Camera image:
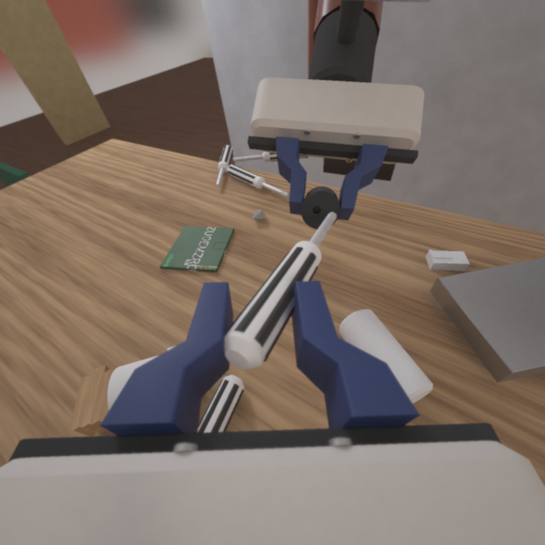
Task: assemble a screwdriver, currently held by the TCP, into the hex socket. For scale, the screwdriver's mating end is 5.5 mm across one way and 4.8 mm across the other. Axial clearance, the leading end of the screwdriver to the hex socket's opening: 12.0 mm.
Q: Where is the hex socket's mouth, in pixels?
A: (316, 209)
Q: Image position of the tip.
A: (332, 215)
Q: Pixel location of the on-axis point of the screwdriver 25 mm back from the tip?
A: (320, 233)
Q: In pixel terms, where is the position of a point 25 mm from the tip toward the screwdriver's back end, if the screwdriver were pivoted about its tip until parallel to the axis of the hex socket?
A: (334, 226)
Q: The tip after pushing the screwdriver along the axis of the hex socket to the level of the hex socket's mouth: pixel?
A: (332, 211)
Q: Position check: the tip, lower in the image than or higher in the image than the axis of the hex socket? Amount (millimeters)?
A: lower, 0.9 mm
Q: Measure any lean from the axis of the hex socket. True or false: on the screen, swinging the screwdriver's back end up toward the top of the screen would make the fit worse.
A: False
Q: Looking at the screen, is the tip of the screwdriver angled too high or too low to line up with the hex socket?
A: Too high
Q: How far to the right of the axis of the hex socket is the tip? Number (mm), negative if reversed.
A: +10.2
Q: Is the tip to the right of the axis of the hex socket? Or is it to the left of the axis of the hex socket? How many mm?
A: right, 10.2 mm
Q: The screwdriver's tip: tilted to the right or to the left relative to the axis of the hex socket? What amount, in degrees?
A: right, 15 degrees
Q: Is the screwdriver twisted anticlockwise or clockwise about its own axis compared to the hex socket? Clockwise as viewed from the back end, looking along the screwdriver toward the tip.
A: clockwise
